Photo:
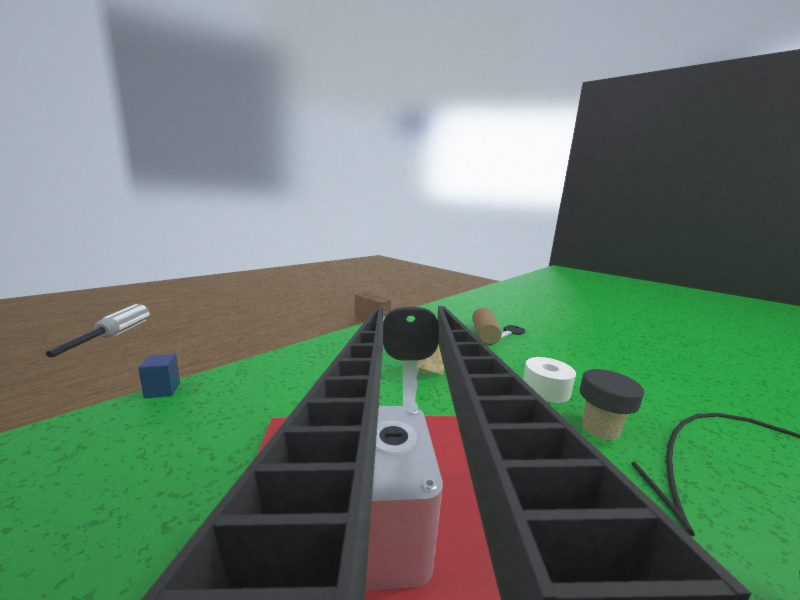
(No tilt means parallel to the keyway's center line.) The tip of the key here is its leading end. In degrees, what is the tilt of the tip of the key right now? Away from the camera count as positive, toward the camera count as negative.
+2.6°
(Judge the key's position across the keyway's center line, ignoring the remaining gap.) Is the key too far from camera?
Yes
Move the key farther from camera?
No
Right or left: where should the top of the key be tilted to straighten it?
right
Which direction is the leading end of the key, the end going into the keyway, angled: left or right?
right
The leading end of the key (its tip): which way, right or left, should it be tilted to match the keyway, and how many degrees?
Left, 3.7°
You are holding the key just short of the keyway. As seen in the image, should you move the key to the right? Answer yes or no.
No
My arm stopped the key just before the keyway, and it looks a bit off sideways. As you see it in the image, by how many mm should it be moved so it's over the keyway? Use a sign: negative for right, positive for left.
+7 mm
